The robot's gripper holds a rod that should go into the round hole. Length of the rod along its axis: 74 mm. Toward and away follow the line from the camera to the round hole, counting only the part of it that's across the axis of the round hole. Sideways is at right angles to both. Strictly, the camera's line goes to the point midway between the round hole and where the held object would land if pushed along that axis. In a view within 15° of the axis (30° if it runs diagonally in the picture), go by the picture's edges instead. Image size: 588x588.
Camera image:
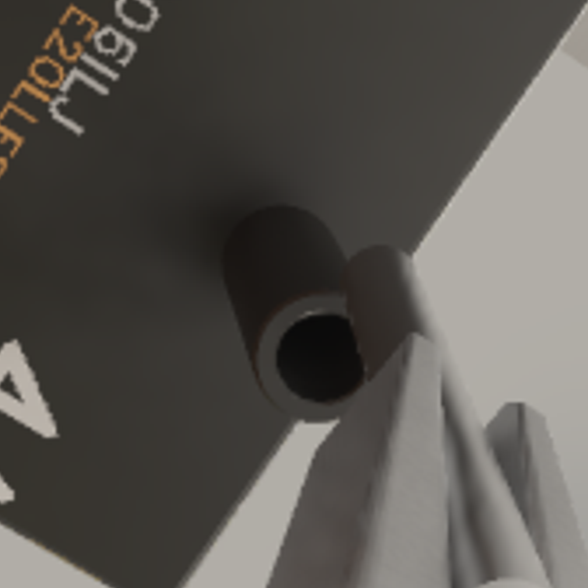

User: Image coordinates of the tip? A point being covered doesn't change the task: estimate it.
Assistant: [379, 283]
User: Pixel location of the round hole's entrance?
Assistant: [322, 358]
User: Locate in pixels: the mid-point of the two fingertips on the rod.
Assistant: [429, 424]
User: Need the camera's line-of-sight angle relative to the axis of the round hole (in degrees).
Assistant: 16°
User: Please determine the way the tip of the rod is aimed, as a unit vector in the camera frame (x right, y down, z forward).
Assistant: [-0.09, -0.34, 0.94]
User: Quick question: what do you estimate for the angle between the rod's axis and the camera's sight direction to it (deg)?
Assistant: 17°
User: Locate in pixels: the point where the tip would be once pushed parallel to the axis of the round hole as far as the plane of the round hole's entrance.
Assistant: [376, 278]
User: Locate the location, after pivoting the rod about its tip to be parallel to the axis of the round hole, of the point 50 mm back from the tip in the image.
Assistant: [480, 453]
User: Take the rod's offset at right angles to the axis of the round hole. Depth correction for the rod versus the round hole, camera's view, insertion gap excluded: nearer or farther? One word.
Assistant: farther
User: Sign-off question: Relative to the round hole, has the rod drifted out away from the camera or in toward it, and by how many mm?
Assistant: In toward the camera, 4.3 mm
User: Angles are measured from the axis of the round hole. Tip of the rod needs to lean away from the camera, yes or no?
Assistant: Yes
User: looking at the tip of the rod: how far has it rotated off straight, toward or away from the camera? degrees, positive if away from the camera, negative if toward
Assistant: -2°
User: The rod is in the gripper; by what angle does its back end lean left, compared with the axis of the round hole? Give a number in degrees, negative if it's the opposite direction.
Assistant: 3
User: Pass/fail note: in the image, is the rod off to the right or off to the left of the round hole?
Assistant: Off to the right
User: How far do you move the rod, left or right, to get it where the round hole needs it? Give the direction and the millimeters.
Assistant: 7.5 mm left
